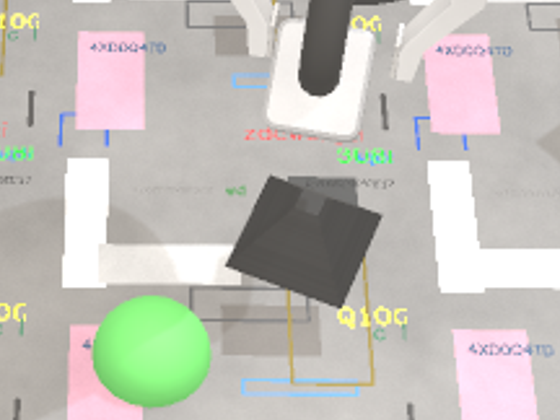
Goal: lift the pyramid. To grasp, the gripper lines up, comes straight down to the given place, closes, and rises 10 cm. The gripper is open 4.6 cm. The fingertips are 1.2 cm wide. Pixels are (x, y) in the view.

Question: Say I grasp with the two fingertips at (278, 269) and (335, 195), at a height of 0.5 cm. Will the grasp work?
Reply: No.
